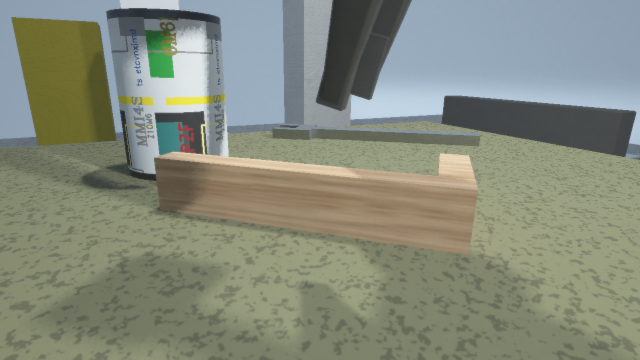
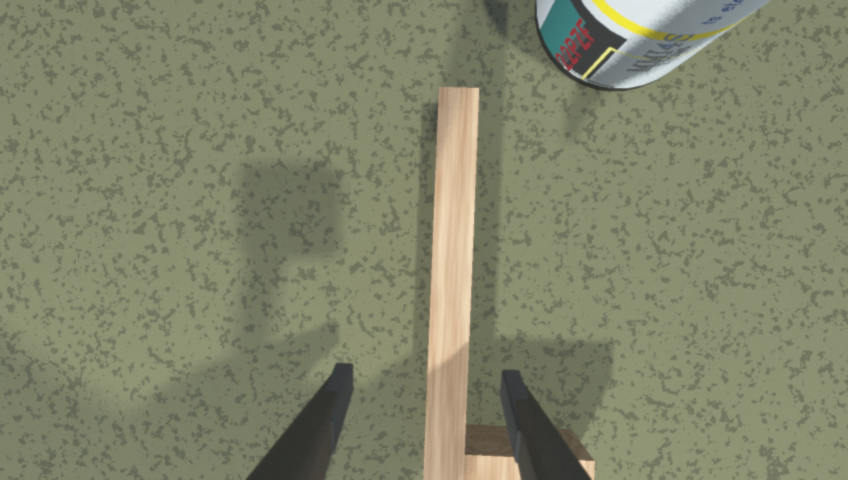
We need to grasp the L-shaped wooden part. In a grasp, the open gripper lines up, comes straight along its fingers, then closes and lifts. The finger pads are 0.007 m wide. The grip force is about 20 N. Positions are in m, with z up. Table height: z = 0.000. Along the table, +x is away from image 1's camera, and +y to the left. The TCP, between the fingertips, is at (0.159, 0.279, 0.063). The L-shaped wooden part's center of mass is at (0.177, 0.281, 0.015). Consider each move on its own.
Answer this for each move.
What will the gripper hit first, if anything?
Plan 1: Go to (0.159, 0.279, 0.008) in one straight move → Nothing
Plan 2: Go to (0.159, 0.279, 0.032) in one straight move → Nothing
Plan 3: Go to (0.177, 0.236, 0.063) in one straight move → Nothing
